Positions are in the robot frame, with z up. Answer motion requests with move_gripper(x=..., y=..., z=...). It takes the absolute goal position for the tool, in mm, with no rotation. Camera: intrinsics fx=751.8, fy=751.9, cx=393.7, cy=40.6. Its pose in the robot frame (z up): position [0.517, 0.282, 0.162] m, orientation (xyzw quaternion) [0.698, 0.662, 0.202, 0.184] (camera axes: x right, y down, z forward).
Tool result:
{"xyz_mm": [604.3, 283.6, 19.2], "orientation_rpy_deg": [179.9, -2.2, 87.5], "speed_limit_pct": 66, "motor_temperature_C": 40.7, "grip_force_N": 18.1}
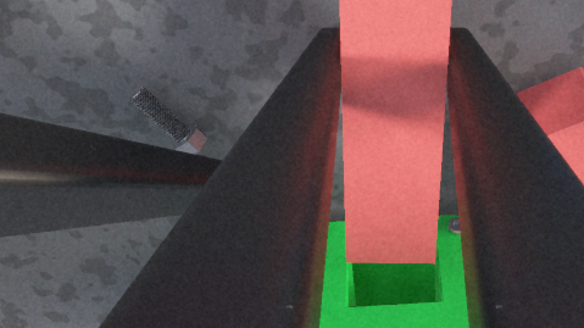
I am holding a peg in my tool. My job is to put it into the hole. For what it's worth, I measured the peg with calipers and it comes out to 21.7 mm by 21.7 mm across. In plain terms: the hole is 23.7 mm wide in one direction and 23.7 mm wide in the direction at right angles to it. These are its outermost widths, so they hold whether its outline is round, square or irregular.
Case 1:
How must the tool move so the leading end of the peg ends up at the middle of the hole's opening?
move_gripper(x=616.7, y=283.6, z=19.3)
